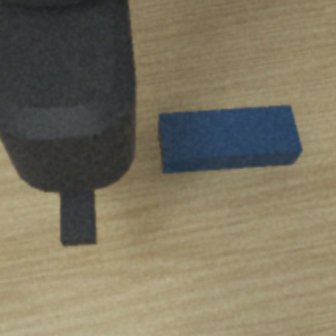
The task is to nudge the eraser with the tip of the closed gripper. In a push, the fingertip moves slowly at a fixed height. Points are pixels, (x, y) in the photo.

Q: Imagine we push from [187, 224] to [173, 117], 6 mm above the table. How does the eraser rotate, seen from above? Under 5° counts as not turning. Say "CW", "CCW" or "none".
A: CW
